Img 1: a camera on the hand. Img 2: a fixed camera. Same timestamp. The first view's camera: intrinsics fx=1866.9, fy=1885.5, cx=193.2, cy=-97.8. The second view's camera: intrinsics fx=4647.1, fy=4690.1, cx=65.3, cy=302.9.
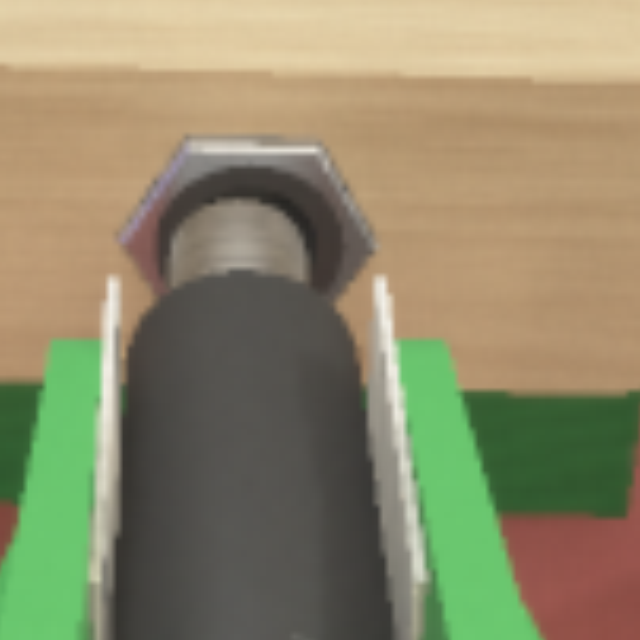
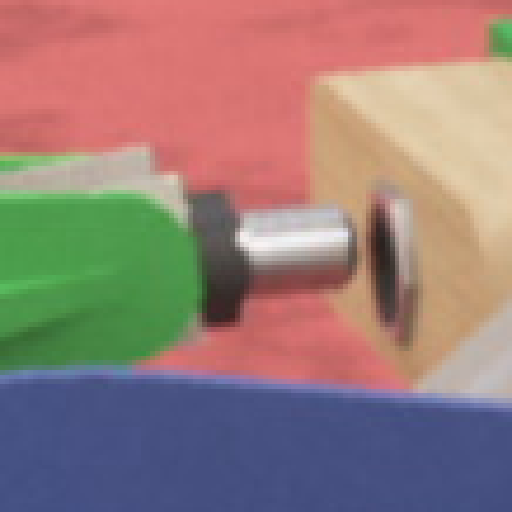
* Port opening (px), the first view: [248, 247]
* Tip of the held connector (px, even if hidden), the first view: [237, 247]
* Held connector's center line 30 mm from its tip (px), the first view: [248, 545]
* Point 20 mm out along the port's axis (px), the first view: [257, 424]
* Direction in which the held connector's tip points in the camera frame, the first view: [0.00, -0.39, 0.92]
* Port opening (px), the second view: [383, 264]
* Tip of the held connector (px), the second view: [350, 245]
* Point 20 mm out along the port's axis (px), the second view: [208, 282]
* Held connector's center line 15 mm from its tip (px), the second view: [219, 259]
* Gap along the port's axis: 0.0034 m
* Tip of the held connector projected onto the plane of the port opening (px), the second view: [380, 242]
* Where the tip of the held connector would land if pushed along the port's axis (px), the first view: [236, 221]

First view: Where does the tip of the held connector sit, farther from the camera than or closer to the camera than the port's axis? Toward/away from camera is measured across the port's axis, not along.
Closer
